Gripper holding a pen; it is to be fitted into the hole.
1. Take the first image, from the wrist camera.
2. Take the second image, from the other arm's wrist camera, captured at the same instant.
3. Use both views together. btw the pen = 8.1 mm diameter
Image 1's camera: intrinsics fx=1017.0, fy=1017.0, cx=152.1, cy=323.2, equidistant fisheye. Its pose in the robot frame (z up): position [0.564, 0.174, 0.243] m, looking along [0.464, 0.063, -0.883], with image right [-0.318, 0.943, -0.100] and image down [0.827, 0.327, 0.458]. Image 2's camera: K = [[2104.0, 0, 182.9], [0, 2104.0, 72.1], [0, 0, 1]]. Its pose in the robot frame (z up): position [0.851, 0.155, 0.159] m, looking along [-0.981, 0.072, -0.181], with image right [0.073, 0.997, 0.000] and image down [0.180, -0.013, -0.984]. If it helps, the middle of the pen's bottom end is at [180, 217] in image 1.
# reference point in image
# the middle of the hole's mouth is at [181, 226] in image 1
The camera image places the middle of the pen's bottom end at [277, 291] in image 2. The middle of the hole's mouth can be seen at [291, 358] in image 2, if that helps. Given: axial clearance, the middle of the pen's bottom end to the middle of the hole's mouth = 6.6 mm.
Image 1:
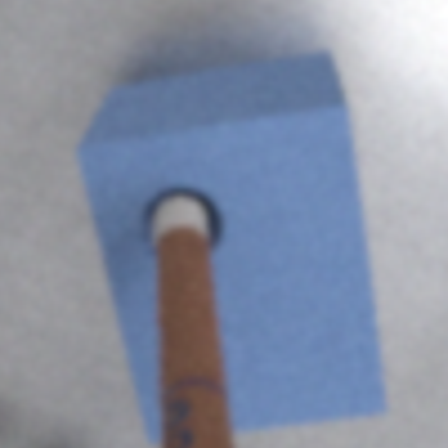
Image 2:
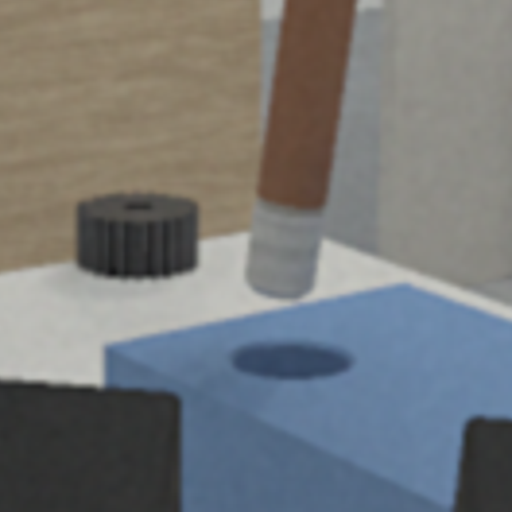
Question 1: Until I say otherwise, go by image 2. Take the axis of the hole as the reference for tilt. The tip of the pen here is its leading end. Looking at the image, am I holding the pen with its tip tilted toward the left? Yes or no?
Yes
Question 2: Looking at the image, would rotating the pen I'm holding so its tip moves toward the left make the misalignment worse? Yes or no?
Yes
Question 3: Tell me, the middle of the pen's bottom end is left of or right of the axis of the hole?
left
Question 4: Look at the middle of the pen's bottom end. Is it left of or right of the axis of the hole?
left
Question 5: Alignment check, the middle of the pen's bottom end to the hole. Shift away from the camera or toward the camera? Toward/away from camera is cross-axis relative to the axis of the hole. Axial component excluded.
toward
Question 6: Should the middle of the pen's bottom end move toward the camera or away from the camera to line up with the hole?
toward
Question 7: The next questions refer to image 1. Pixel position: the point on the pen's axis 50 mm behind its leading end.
[194, 402]
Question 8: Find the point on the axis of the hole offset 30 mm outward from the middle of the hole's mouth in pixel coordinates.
[165, 305]
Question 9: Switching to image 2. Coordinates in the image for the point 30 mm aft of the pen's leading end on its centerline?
[316, 31]
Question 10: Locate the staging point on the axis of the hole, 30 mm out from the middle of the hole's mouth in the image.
[294, 94]
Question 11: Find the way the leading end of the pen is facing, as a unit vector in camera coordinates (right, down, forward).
[-0.13, 0.97, 0.20]
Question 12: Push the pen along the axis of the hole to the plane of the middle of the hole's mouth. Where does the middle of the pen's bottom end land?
[277, 348]
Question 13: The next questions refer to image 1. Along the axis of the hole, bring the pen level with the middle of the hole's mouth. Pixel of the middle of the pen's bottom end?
[183, 203]
